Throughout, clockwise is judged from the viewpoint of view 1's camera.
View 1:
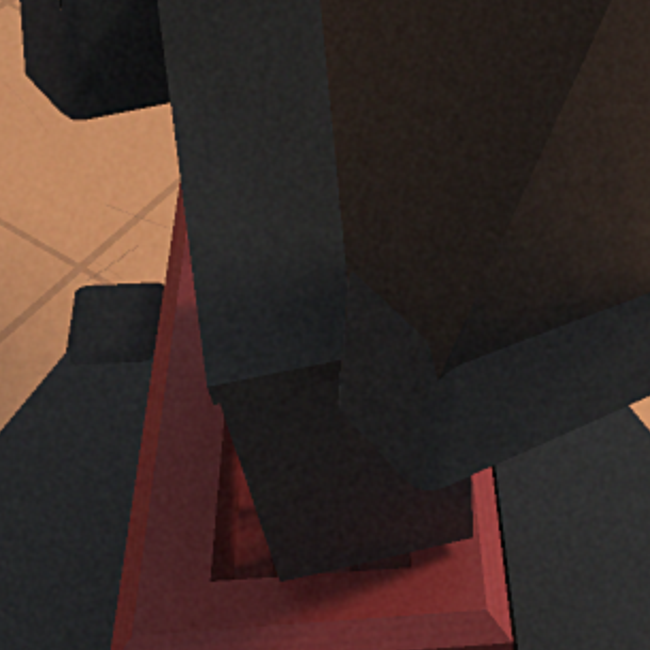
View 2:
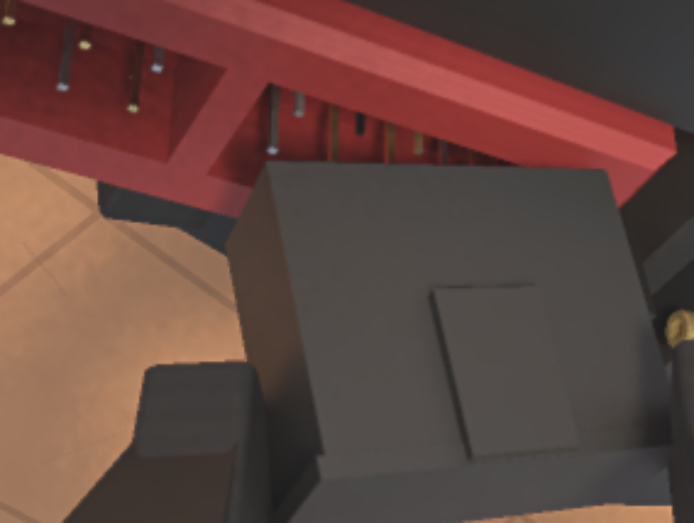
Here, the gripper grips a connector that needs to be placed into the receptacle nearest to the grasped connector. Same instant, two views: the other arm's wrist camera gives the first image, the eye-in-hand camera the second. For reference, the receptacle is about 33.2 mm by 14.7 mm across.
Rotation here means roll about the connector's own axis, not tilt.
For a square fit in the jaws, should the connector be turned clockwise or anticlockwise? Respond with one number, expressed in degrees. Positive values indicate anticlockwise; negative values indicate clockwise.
+24.8
